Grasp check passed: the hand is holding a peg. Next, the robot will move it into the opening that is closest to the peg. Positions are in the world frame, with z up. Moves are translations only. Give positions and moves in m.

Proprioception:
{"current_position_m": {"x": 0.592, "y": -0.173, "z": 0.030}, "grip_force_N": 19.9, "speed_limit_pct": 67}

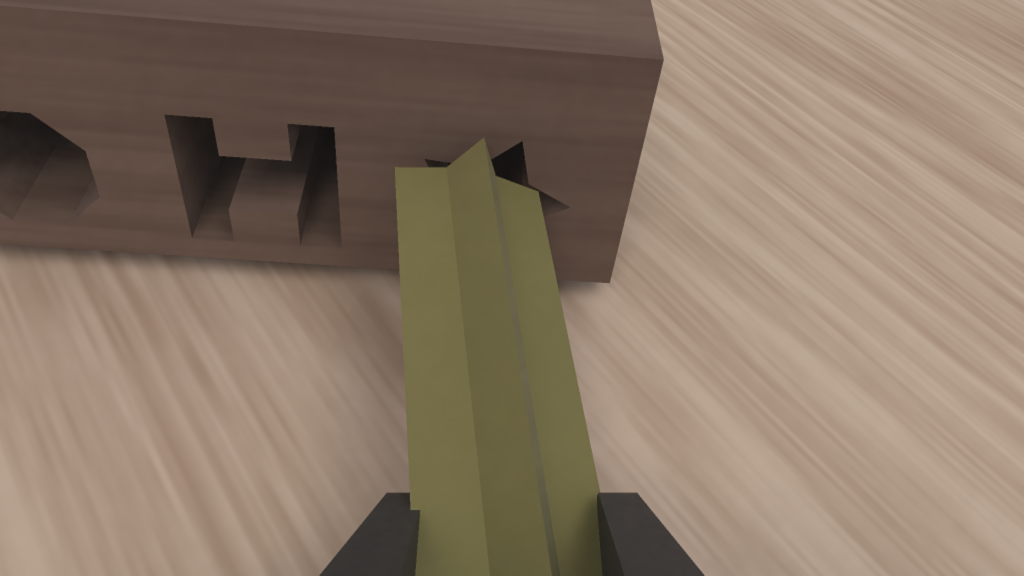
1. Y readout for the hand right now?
-0.173 m
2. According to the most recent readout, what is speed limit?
67%
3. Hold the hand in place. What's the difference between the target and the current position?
{"x": 0.000, "y": 0.000, "z": 0.000}
